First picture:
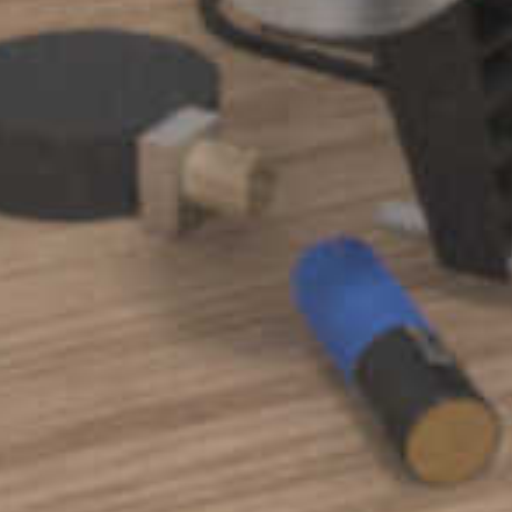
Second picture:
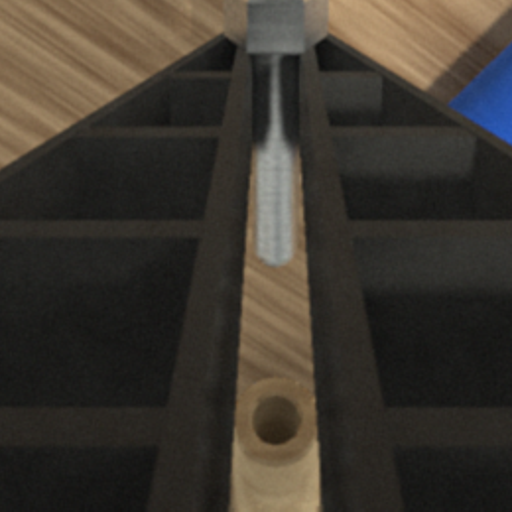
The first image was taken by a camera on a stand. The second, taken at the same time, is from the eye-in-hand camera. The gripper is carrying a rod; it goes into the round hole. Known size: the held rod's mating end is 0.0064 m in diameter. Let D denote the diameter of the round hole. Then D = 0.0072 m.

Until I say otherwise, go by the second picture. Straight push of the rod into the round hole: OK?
Yes. It's lined up and straight, so guide it straight in.
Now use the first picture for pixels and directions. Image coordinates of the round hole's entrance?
x=261, y=186
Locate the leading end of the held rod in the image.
x=374, y=214
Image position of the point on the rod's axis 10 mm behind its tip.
x=418, y=225
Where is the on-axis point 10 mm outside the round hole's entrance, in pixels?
x=303, y=196
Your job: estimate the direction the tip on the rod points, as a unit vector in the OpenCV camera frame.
[-0.91, -0.20, 0.37]
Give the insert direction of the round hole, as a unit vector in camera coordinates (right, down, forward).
[-0.91, -0.19, 0.37]
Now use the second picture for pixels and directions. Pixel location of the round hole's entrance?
x=276, y=416
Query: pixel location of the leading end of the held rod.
x=275, y=260
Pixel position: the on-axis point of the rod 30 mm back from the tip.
x=275, y=59
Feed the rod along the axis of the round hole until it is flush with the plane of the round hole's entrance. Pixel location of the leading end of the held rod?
x=275, y=415
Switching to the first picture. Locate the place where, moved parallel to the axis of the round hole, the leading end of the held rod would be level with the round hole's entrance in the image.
x=261, y=186
